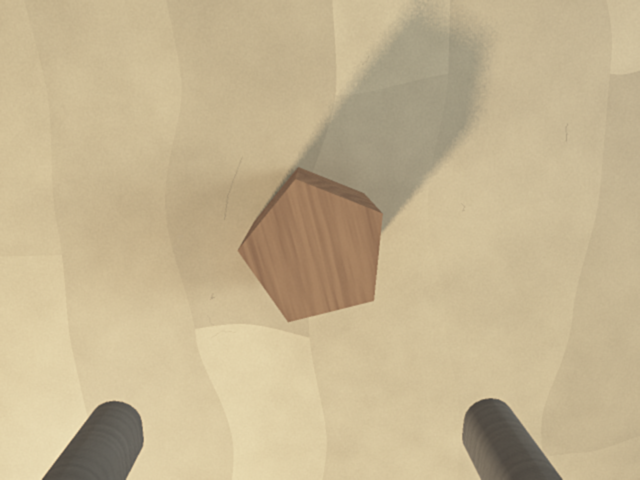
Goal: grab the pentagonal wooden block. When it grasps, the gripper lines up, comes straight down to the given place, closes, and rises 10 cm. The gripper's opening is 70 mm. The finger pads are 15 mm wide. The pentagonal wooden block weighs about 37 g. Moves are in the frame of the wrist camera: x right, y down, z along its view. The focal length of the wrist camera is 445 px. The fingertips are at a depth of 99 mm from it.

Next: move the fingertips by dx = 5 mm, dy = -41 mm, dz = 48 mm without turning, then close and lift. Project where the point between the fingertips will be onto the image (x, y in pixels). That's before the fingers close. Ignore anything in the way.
(326, 240)

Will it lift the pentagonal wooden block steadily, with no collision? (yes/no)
yes
